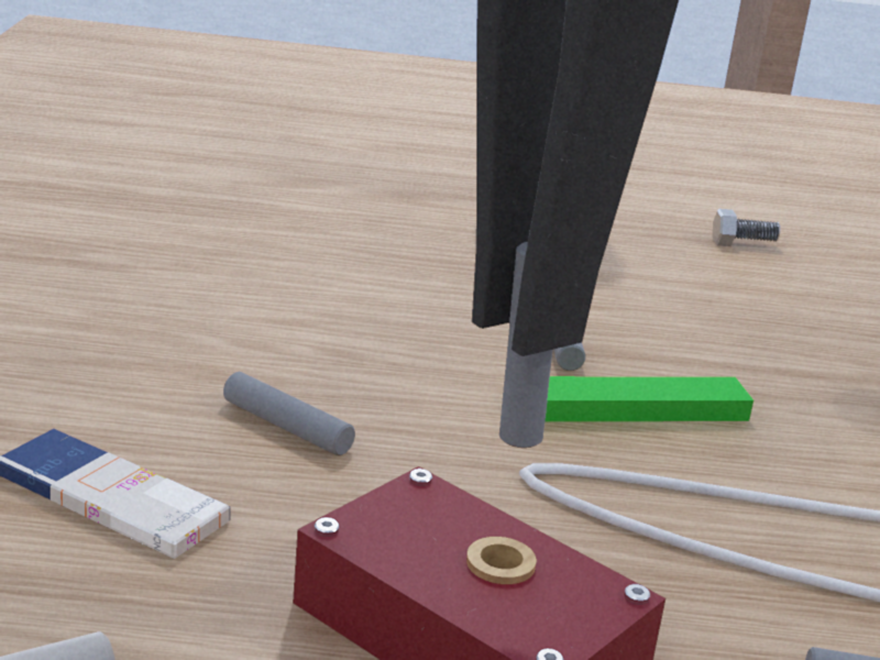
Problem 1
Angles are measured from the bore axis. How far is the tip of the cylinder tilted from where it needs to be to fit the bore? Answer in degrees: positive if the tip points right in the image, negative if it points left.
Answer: +2°
